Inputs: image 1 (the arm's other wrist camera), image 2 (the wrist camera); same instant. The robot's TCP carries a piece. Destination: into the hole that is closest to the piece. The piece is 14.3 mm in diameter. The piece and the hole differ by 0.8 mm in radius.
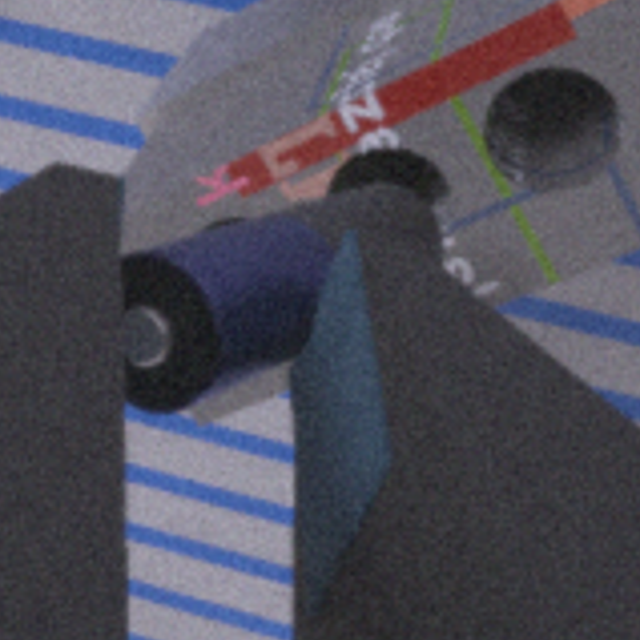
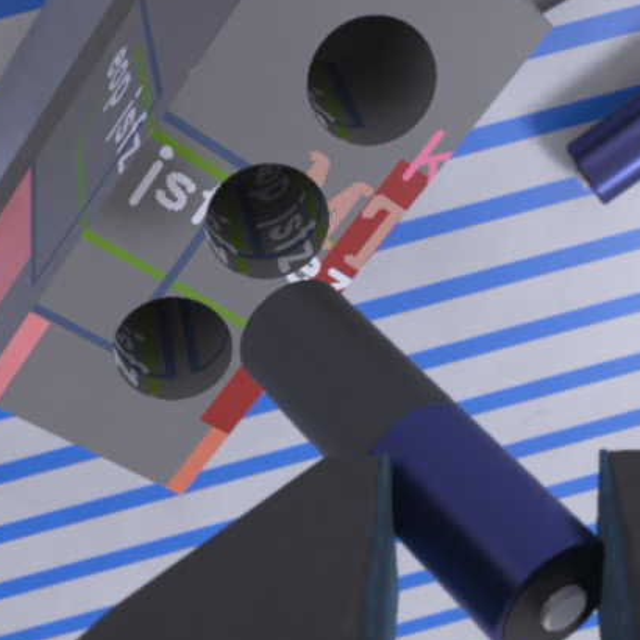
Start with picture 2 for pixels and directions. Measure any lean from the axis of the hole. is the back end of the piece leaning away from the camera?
yes
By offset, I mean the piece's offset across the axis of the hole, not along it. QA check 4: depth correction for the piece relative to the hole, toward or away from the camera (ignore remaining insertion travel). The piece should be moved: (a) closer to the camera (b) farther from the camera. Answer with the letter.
a
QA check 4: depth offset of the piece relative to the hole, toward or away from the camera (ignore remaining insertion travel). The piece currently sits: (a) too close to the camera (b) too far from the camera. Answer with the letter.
b
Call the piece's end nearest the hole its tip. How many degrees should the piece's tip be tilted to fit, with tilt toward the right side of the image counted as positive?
20°
